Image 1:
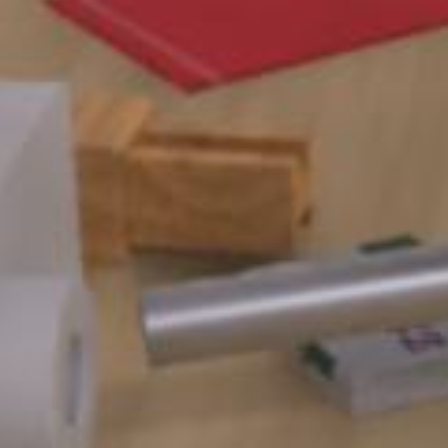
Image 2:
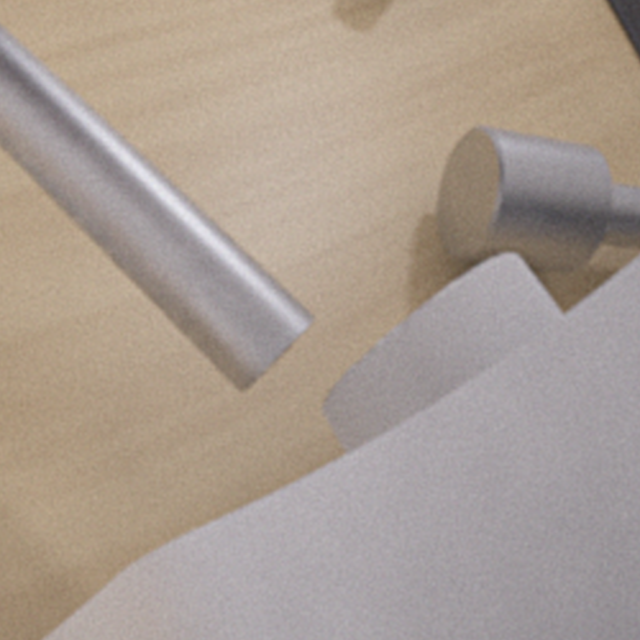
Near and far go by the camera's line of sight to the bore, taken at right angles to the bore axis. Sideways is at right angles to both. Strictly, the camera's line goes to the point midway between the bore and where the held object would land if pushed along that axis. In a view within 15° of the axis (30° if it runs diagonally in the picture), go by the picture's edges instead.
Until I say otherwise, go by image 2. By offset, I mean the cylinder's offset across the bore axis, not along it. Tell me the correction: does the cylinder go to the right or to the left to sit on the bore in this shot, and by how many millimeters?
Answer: To the right, 11 millimeters

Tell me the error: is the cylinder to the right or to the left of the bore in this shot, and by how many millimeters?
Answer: To the left, 11 millimeters

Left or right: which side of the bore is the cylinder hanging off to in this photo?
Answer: left

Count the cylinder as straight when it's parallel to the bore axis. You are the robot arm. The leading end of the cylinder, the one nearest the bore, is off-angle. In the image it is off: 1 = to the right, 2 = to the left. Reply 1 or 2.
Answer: 1

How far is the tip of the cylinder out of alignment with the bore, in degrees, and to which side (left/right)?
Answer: 12 degrees, right

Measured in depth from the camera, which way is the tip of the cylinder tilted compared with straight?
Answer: Away from the camera

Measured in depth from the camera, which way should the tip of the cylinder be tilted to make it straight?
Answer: Toward the camera

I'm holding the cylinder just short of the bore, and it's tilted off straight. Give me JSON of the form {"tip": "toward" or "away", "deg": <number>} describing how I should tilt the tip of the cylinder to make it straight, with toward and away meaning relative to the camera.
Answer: {"tip": "toward", "deg": 15}
